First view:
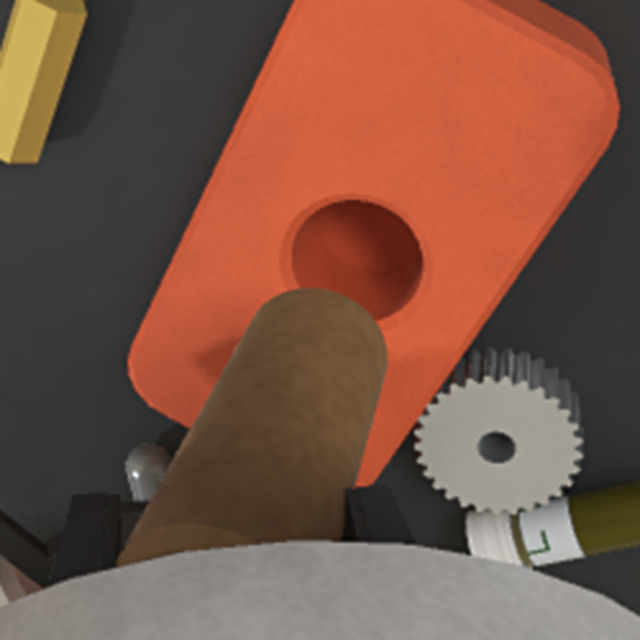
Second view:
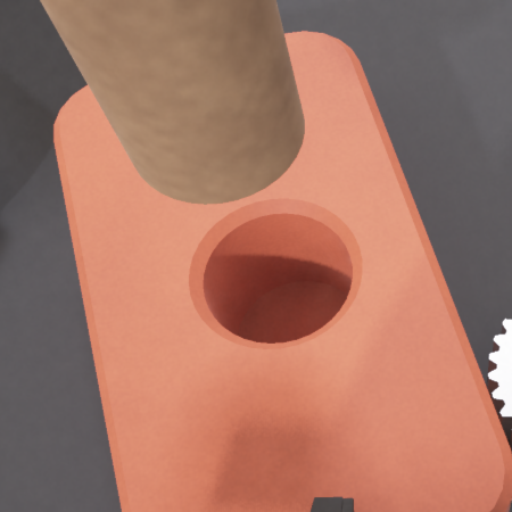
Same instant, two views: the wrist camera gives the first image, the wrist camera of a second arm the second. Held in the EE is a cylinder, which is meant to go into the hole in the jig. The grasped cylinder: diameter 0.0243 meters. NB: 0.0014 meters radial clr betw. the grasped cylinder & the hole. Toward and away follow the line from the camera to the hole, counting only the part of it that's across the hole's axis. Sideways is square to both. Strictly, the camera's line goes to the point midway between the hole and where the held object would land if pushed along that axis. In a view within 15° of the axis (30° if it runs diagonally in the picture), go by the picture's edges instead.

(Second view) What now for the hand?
It's lined up and straight, so guide it straight in.
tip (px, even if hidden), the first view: (318, 347)
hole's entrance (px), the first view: (354, 266)
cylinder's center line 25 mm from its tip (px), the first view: (285, 427)
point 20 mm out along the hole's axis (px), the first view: (337, 310)
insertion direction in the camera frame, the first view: [0.25, -0.44, 0.87]
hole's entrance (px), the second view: (276, 270)
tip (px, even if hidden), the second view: (220, 140)
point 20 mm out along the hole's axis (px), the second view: (252, 207)
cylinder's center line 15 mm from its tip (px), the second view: (190, 63)
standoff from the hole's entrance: 36.4 mm
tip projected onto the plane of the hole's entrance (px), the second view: (271, 268)
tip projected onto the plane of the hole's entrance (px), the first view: (353, 262)
